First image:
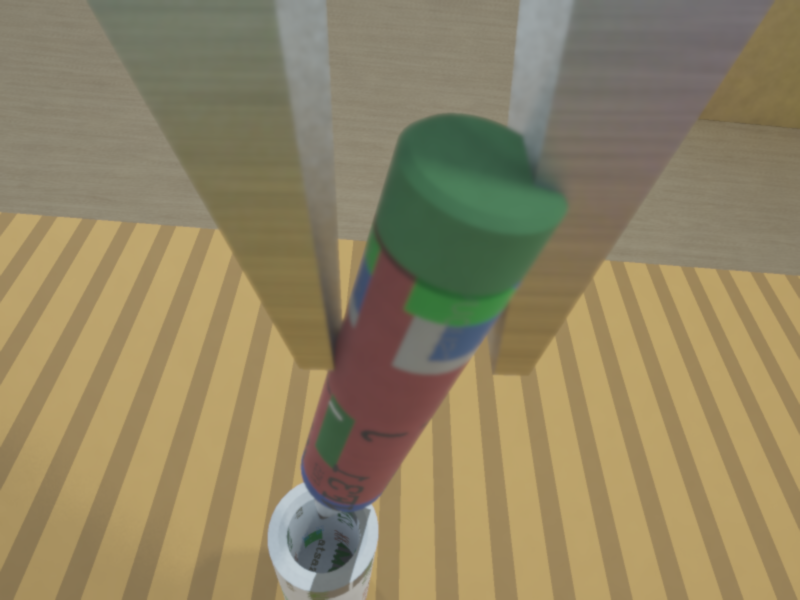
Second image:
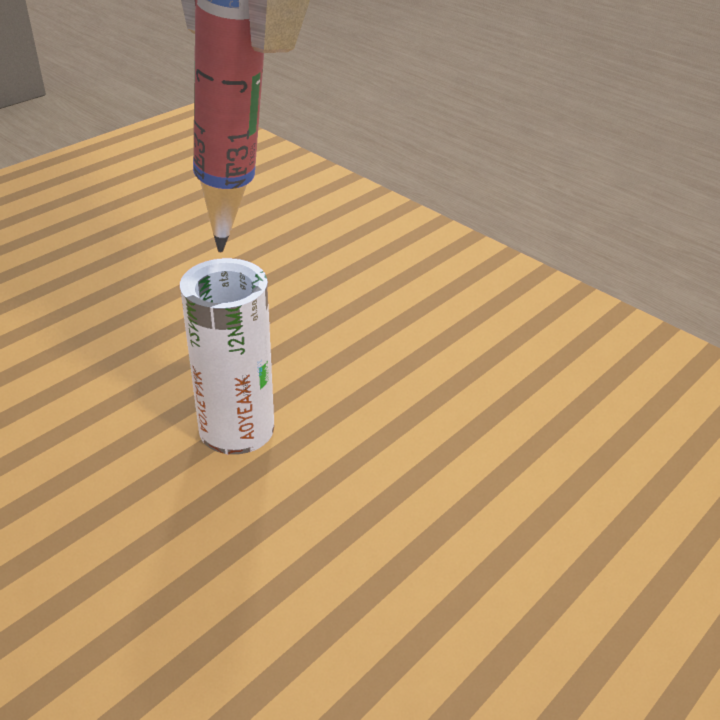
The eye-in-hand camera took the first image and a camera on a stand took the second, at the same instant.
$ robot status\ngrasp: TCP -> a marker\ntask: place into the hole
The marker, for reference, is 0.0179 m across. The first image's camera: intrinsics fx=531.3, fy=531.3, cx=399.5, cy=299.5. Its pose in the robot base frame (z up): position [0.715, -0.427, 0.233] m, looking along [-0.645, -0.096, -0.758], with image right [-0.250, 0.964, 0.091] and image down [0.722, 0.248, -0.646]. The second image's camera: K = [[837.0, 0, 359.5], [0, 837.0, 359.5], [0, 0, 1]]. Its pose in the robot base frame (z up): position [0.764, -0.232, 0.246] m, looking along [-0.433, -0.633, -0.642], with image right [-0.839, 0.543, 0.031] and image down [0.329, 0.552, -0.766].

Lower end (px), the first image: (322, 515)
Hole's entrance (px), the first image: (323, 531)
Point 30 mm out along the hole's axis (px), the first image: (321, 487)
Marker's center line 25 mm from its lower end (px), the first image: (340, 476)
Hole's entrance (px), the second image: (223, 282)
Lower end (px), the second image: (220, 250)
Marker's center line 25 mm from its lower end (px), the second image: (223, 186)
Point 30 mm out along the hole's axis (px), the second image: (216, 201)
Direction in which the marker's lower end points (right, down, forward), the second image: [-0.15, 0.68, 0.72]
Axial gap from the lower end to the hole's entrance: 12 mm
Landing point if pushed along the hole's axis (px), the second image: (223, 282)
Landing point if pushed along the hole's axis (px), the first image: (323, 531)
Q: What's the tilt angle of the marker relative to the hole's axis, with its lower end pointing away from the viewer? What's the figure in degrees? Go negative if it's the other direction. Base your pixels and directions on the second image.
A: +7.9
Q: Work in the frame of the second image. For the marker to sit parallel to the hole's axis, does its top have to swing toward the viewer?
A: No
